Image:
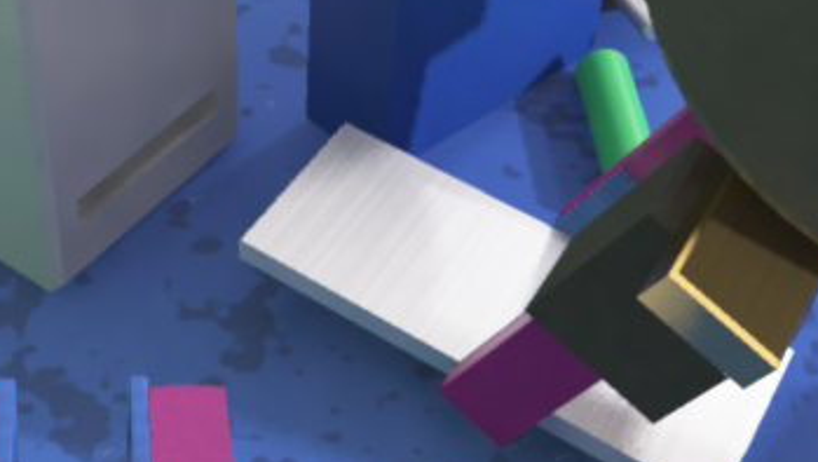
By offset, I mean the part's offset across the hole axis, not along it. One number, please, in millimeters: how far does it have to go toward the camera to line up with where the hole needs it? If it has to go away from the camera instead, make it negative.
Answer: +5 mm
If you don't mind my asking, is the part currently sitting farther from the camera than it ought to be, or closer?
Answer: farther
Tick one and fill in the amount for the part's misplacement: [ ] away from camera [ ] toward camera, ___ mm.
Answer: Away from camera, 5 mm
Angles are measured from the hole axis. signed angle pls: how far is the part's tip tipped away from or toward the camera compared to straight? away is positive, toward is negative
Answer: -9.7°
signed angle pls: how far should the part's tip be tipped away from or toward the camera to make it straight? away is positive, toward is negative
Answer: +9.7°
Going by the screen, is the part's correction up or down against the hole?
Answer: The correction is down on the screen.
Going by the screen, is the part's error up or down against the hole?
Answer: The error is up on the screen.
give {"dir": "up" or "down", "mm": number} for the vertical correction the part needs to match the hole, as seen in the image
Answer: {"dir": "down", "mm": 6}
